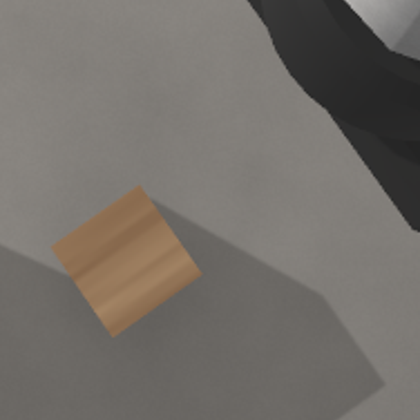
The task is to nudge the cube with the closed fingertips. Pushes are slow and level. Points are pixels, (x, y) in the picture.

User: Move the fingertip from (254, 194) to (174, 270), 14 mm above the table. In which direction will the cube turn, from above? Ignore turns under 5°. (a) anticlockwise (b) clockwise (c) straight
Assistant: b
